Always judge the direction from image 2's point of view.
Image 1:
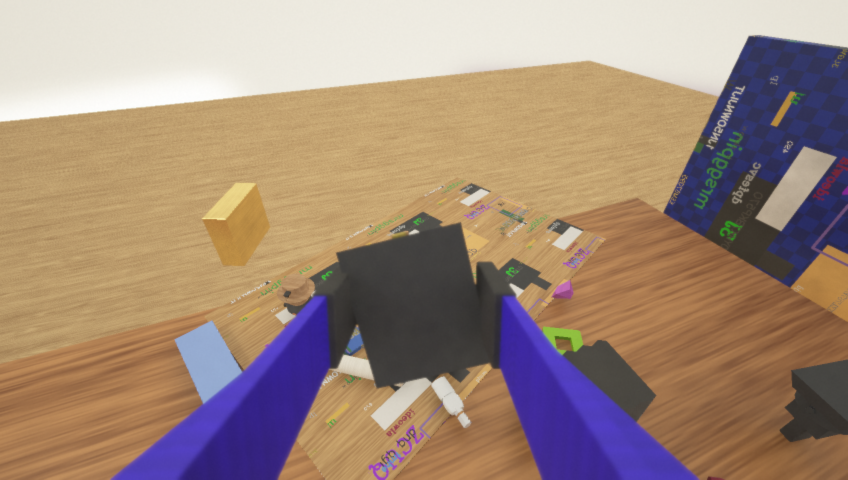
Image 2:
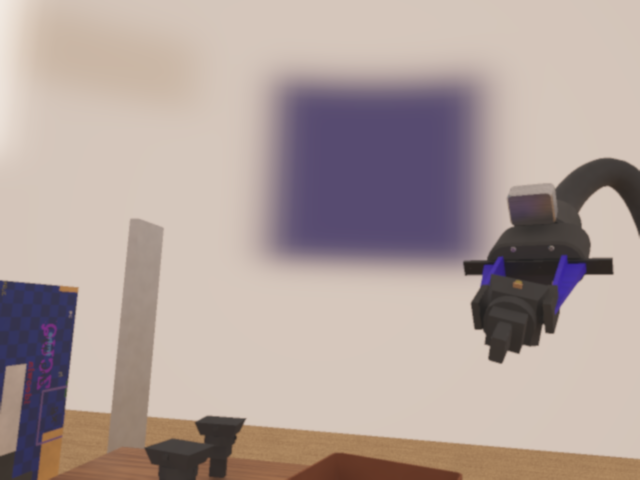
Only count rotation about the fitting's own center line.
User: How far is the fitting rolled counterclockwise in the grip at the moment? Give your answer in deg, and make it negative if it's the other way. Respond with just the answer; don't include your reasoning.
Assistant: -14
